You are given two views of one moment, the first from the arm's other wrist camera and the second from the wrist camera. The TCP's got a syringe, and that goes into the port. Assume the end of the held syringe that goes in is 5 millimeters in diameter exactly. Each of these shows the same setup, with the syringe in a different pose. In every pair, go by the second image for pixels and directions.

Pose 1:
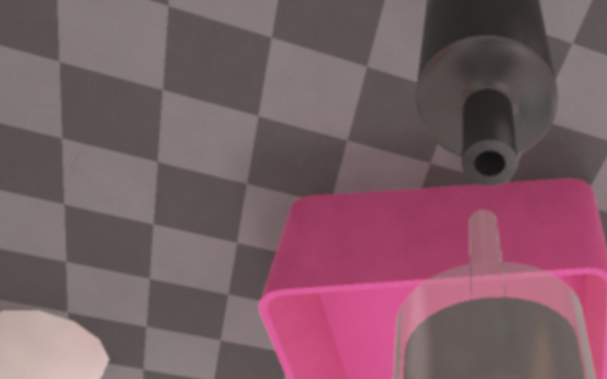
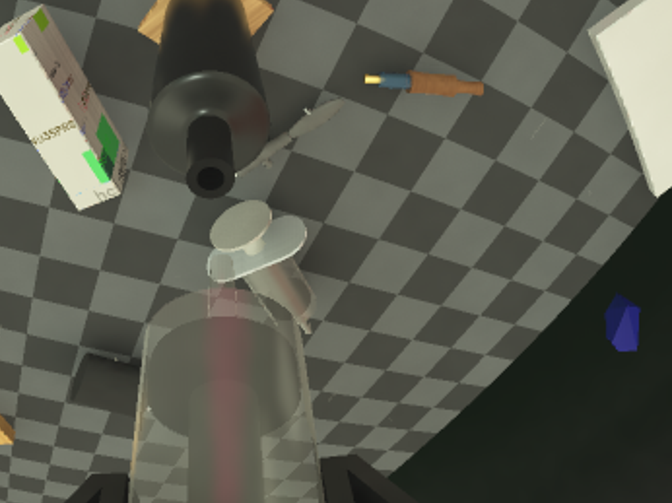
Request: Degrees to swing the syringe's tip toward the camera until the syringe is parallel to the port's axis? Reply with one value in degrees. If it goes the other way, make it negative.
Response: 3
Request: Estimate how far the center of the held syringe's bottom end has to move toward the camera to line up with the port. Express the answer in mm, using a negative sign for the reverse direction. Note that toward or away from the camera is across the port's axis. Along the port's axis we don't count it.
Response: 4.2
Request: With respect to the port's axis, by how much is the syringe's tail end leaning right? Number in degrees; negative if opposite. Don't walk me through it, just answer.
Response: -2
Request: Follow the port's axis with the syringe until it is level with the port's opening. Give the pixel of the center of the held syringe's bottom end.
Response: (217, 195)
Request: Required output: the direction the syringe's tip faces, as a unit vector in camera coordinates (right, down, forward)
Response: [-0.04, -0.63, 0.77]

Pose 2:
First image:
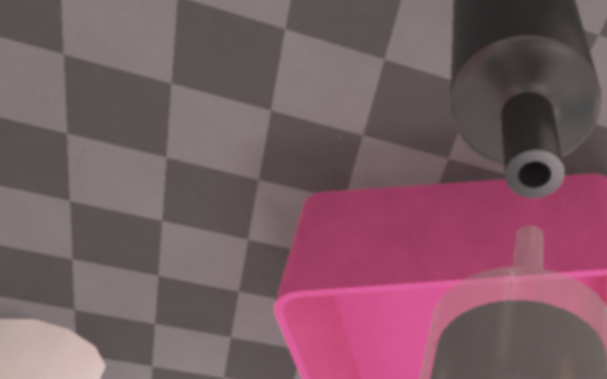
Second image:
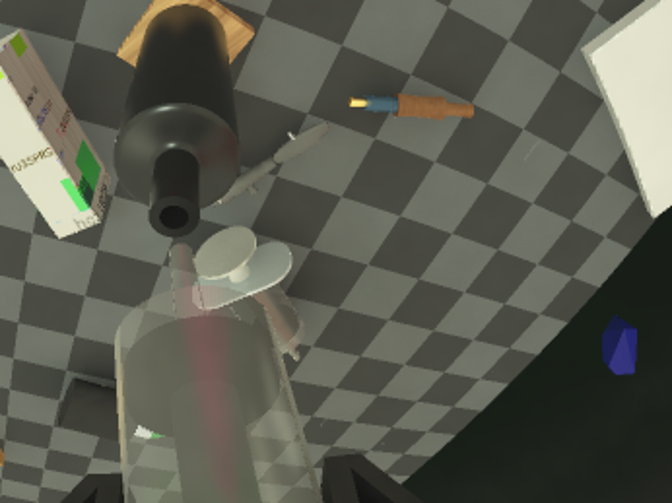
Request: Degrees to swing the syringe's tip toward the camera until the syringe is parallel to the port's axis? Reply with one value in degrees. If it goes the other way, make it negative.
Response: -2
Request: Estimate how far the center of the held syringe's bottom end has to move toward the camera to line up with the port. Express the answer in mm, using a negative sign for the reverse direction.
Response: -2.0
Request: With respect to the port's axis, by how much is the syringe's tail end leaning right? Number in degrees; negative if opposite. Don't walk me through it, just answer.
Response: 7
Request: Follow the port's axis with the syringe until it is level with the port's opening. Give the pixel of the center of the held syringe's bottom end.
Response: (181, 209)
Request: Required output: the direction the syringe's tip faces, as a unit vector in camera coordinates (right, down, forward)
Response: [-0.18, -0.68, 0.71]
